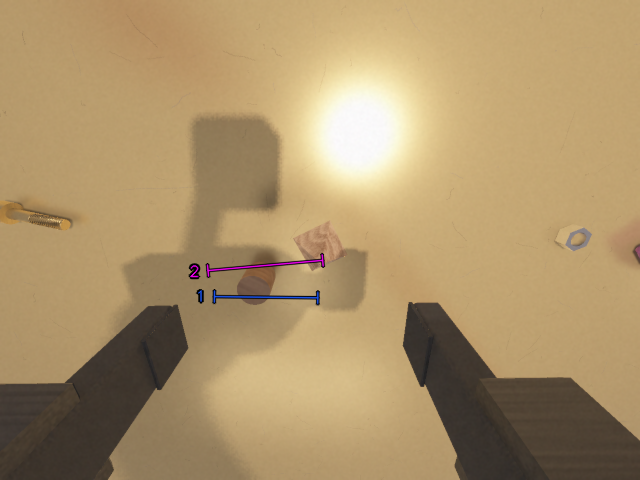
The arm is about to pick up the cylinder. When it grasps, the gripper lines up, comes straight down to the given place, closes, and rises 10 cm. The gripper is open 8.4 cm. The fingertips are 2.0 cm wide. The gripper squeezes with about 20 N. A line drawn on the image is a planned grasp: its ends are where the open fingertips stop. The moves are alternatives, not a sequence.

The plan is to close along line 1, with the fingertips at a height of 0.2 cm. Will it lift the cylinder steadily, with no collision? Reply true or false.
false

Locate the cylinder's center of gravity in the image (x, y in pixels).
[257, 282]

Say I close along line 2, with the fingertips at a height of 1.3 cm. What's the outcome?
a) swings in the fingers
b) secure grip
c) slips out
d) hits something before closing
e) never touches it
d
